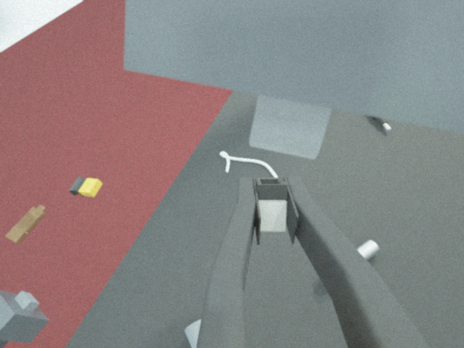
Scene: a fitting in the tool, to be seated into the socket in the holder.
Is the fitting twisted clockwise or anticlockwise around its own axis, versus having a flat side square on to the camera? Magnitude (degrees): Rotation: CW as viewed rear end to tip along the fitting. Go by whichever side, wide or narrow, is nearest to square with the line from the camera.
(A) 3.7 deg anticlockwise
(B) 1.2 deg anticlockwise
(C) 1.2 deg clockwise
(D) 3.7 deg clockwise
A
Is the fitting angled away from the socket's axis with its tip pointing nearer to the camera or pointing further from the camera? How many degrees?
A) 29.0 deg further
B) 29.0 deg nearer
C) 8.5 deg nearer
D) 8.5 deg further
D
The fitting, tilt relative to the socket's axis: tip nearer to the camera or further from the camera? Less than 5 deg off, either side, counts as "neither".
further
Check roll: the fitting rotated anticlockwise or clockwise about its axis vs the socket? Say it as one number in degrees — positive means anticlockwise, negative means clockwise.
-6.5
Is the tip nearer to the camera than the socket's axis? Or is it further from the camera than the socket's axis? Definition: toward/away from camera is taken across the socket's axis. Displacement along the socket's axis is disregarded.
nearer
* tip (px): (280, 142)
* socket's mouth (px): (270, 180)
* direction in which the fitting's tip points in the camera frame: [-0.17, 0.93, 0.34]
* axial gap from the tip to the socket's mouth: 29 mm
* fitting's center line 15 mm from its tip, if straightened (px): (282, 62)
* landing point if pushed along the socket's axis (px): (277, 276)
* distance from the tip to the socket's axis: 111 mm
